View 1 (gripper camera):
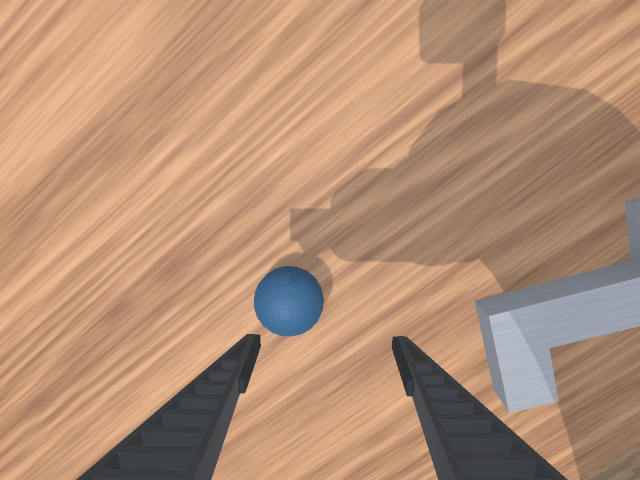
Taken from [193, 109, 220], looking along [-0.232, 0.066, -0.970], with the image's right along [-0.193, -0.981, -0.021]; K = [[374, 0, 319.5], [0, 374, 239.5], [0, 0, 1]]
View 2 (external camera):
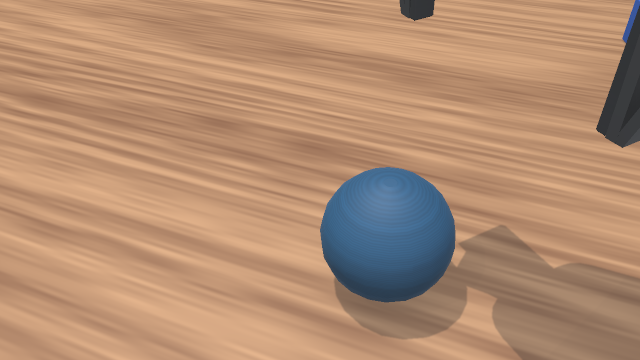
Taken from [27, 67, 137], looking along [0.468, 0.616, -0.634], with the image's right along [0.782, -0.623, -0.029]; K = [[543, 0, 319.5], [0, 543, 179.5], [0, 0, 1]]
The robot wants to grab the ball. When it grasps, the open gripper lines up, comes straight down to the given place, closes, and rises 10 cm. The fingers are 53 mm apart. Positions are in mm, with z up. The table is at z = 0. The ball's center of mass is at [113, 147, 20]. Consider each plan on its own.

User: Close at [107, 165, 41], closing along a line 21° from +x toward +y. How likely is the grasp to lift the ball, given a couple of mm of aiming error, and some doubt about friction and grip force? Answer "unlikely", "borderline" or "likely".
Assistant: unlikely

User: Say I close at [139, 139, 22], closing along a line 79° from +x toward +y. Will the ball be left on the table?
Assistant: Yes

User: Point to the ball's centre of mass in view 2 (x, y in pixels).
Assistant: [386, 234]

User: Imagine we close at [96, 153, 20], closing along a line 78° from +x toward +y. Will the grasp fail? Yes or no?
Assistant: Yes

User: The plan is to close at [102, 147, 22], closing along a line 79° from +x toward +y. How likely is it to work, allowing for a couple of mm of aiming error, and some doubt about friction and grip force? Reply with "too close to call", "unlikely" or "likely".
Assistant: too close to call

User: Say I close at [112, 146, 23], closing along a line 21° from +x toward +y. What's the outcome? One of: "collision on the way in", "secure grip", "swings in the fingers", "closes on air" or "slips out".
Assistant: secure grip

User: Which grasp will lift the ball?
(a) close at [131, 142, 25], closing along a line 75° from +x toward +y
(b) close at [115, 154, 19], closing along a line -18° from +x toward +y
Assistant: (b)

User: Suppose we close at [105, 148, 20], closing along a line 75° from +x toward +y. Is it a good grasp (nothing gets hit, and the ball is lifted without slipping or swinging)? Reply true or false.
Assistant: true
